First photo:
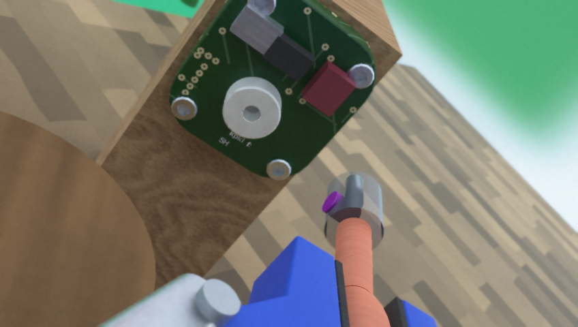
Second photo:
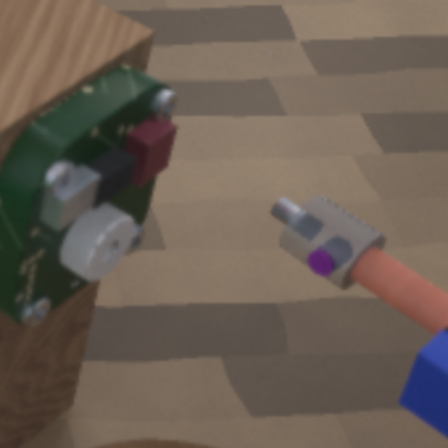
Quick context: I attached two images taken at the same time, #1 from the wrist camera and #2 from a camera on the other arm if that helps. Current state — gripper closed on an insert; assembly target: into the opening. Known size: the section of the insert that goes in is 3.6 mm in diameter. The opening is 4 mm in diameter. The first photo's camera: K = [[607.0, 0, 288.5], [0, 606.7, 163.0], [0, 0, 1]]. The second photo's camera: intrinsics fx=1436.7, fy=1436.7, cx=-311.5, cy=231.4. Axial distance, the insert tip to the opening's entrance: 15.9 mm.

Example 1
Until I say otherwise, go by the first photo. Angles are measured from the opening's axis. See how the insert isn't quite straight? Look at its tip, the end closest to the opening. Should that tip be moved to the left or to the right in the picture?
Left
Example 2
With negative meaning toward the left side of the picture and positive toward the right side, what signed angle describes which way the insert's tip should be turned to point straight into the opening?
-4°
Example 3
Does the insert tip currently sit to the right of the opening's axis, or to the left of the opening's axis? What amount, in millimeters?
right, 21.9 mm
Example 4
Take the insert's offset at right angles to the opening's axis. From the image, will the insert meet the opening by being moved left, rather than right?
Yes
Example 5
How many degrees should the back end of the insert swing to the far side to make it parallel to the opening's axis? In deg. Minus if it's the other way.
0
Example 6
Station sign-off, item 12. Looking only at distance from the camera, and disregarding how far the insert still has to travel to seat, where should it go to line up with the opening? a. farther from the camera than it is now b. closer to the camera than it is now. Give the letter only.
b
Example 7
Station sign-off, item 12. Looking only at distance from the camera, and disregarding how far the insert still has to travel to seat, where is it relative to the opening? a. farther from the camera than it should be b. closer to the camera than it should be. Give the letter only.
a
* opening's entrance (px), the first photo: [251, 114]
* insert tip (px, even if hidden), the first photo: [354, 181]
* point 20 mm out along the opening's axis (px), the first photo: [243, 159]
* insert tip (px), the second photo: [277, 205]
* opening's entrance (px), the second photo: [111, 250]
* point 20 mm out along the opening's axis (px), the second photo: [211, 312]
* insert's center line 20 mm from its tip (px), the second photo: [381, 274]
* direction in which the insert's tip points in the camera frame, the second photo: [-0.60, -0.56, 0.57]
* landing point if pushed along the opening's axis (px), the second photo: [197, 161]
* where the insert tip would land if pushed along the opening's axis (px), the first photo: [349, 143]
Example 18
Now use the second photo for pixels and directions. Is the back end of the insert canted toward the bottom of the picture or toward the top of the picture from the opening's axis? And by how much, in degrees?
down, 4°
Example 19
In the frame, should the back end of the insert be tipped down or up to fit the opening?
up
